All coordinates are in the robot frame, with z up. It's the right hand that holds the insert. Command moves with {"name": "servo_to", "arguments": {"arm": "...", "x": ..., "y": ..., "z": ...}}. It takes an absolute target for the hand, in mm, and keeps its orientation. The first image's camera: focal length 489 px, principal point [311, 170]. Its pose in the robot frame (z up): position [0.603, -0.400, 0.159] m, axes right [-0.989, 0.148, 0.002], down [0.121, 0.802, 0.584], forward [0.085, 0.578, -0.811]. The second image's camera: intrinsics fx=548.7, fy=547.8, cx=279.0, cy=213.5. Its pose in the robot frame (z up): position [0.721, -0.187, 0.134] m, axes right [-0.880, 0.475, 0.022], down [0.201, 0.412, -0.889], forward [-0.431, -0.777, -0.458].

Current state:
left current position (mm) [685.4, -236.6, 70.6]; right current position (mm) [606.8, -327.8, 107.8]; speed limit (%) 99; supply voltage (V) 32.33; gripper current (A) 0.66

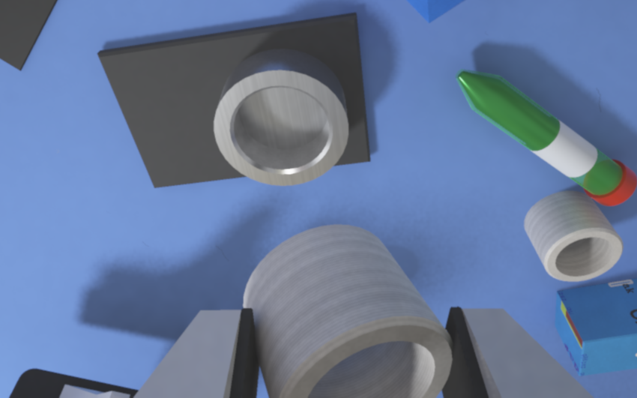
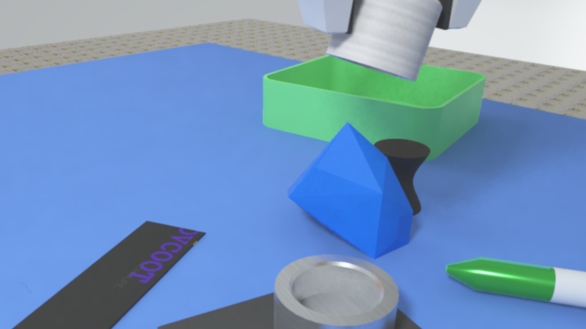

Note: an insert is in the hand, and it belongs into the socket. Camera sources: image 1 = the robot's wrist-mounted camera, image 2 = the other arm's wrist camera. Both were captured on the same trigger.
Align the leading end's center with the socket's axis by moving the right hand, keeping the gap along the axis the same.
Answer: {"name": "servo_to", "arguments": {"arm": "right", "x": 619.5, "y": -319.0, "z": 107.8}}
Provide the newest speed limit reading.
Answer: 99%
